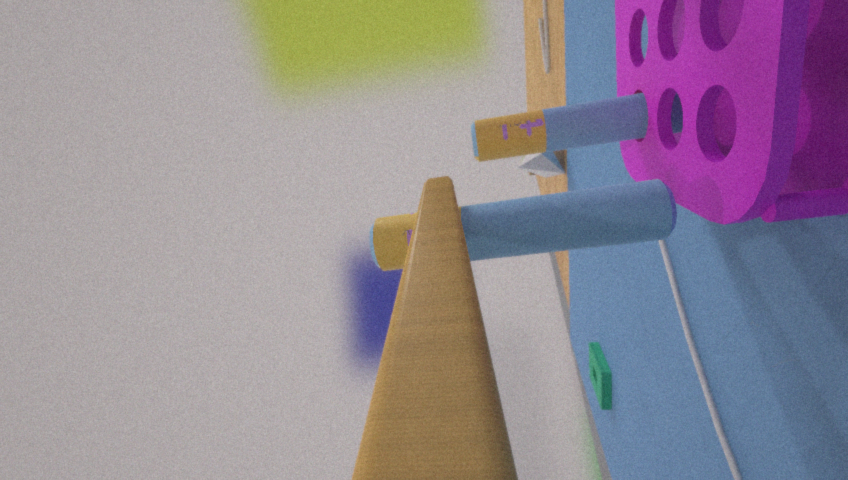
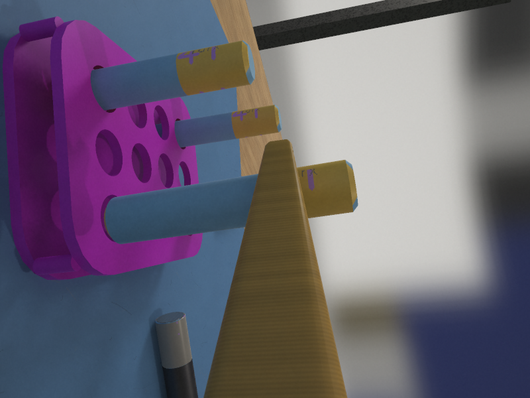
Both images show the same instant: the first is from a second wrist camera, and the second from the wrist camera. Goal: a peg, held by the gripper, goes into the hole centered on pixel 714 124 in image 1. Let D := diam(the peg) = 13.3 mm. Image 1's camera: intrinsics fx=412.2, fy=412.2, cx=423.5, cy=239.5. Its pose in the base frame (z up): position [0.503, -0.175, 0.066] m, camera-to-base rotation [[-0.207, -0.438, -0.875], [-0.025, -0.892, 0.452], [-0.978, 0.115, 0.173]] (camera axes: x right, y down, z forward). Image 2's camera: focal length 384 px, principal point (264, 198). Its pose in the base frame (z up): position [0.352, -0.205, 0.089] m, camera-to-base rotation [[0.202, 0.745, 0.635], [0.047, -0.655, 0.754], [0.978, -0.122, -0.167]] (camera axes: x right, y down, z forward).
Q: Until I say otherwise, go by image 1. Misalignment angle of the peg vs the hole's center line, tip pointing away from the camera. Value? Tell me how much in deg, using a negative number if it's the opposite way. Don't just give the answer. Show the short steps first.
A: If it were straight, the peg would be seen about 69° from end-on
It's seen about 71° from end-on
Its rear end leans 71 - 69 = 2° away from the camera, so its tip points toward the camera
Final answer: -2
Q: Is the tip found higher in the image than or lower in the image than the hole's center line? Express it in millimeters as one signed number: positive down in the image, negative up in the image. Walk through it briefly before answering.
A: Tip at (666, 208), hole at (714, 124)
Gap along the axis ≈ 9.8 mm
Pushed straight in, it lands at (716, 202)
Its miss has a component of 77.9 px down in the image
Scale that way ≈ 4.79 px/mm
Offset = 77.9 / 4.79 = 16.3 mm
Final answer: 16.3
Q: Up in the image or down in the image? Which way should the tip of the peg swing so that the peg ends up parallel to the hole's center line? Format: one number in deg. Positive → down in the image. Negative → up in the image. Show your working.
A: Tip at (666, 208)
50 mm back along its center line: (441, 236)
If it were straight, that would be at (440, 235)
The difference has a component of 2.0 px down in the image
At about 4.15 px/mm, that's 2.0 / 4.15 = 0.5 mm
Its rear end leans asin(0.5 / 50) = 1° that way, so its tip points up in the image
Final answer: 1
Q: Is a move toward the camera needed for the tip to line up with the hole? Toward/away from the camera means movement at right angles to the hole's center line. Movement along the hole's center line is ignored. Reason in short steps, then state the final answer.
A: Image 1: tip at (666, 208), hole at (714, 124)
Image 2: tip at (115, 221), hole at (114, 218)
Let g be the gap along the axis, d the offset away from image 1's camera, and s the offset downward in image 1
s ≈ 16.3 mm
In image 1 it looks 8.8 mm out along the axis: 0.9 g + 0.44 d - 0.04 s = 8.8
In image 2 it looks 0.8 mm across the axis (down is positive): -0.99 d + 0.13 s = 0.8
Solving: g = 9.9 mm, d = 1.3 mm
Final answer: yes
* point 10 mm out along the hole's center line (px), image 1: (662, 132)
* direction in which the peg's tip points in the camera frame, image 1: [0.97, -0.12, -0.20]
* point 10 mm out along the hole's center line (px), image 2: (143, 214)
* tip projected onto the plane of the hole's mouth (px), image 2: (83, 224)
